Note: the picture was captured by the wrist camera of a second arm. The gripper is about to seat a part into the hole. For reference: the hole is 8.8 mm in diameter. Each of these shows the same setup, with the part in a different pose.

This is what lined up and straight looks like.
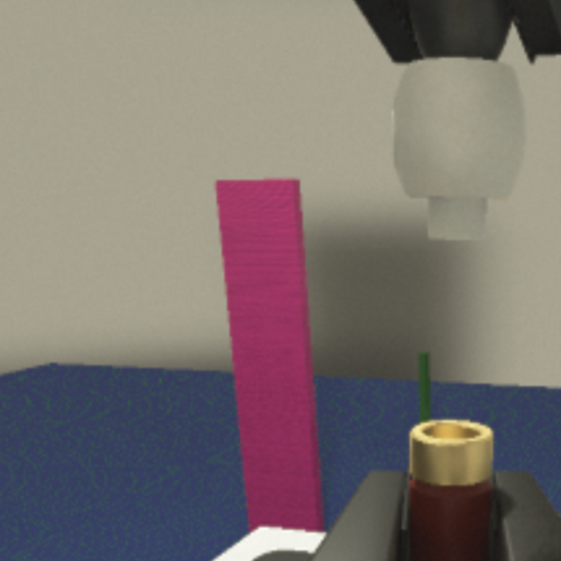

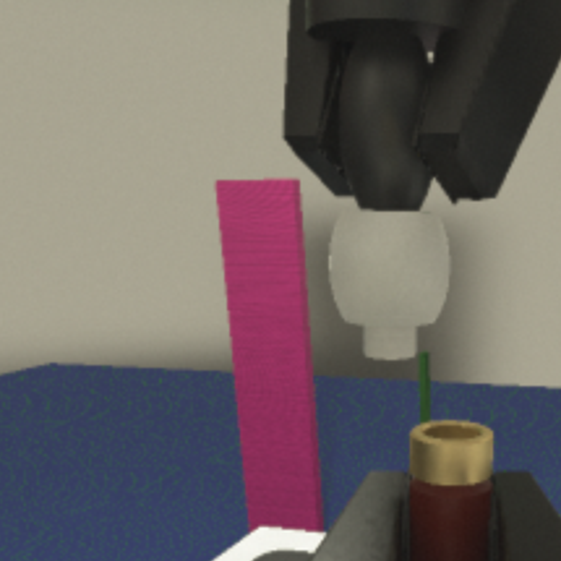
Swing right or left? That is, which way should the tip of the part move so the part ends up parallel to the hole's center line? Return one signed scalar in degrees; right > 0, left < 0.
0
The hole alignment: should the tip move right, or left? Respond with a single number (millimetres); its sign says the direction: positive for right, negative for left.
9.6
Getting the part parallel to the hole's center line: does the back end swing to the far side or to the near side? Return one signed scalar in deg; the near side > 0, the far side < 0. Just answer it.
0
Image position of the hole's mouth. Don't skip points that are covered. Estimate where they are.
(452, 430)

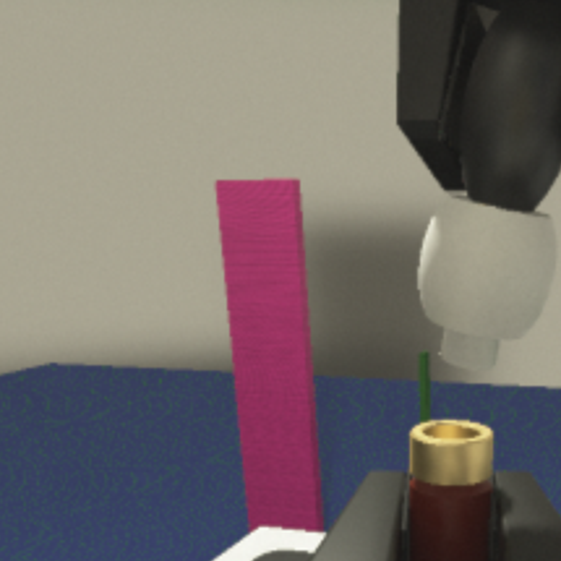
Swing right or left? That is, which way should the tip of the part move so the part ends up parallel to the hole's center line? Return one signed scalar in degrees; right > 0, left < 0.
10
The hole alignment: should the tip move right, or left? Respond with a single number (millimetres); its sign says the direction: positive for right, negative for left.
-1.9
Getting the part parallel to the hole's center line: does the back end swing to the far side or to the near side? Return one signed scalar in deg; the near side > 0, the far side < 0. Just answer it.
-5
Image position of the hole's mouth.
(452, 430)

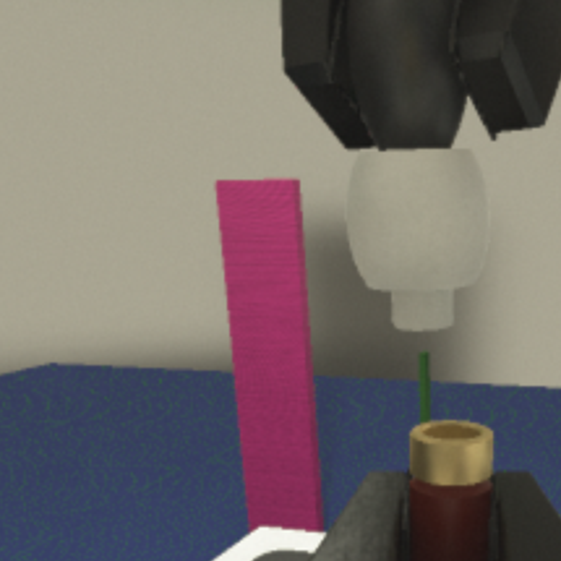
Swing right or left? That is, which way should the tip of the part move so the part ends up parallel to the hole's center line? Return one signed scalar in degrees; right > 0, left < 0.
-3
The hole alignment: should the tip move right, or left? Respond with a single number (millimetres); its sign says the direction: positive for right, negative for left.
4.2
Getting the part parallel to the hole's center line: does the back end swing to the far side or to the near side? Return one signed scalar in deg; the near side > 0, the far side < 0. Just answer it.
-2
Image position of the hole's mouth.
(452, 430)

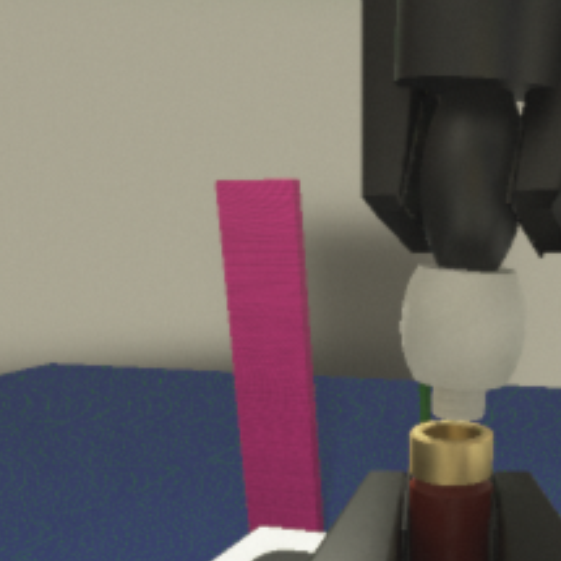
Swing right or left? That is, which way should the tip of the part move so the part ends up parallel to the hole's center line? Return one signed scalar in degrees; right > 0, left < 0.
2
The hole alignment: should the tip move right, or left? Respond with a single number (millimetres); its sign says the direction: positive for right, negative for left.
-0.8
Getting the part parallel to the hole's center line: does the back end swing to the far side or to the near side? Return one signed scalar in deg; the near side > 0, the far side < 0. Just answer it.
-1
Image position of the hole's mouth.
(452, 430)

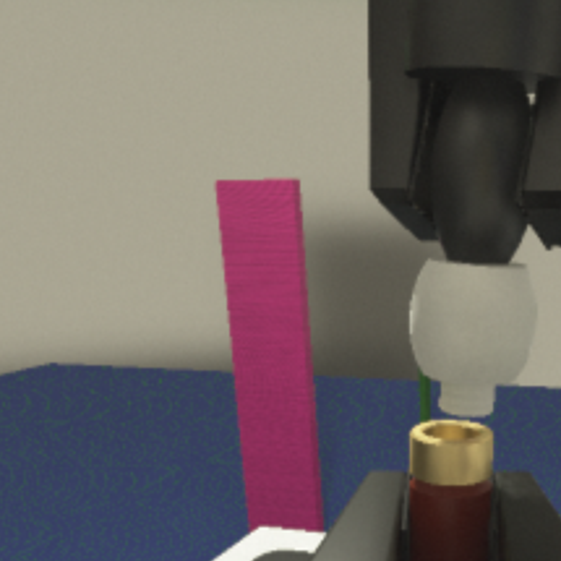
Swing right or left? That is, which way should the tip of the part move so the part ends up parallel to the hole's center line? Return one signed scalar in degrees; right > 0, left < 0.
3
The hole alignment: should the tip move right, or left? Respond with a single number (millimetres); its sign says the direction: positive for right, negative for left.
-2.1
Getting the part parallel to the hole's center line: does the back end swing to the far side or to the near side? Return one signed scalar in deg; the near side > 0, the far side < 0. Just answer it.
-1
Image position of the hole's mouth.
(452, 430)
